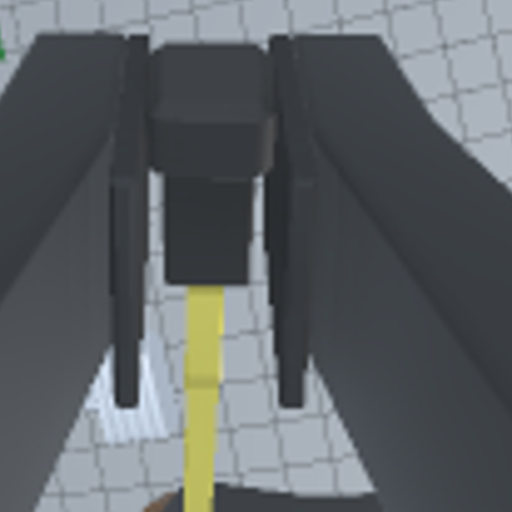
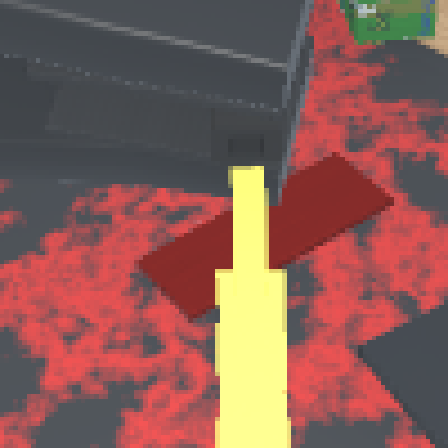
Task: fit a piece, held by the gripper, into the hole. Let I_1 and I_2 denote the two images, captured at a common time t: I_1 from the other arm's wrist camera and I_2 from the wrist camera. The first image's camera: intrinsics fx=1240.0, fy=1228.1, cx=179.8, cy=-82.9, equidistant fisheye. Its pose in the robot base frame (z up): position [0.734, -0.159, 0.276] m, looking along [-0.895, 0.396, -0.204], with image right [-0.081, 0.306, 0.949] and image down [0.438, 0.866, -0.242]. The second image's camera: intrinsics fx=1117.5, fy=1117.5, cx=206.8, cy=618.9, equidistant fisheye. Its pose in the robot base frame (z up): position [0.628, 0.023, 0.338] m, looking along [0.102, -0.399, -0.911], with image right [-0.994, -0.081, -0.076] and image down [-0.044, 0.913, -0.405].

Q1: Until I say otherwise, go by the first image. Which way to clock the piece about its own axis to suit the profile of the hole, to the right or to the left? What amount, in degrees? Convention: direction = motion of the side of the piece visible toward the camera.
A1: Unclear from this view: probably between 26° left and 6° right. A closer look or another angle would help.

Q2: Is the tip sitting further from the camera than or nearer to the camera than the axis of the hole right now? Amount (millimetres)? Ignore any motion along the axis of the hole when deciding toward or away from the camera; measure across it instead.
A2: Further, 0.2 mm
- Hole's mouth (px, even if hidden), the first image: (206, 255)
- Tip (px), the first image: (205, 280)
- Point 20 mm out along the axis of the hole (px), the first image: (203, 376)
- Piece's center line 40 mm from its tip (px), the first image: (197, 489)
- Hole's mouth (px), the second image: (246, 146)
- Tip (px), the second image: (248, 174)
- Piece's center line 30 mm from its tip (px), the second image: (252, 411)
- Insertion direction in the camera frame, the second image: [-0.01, -1.00, 0.10]
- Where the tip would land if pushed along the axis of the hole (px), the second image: (247, 146)
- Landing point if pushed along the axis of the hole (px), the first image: (206, 254)
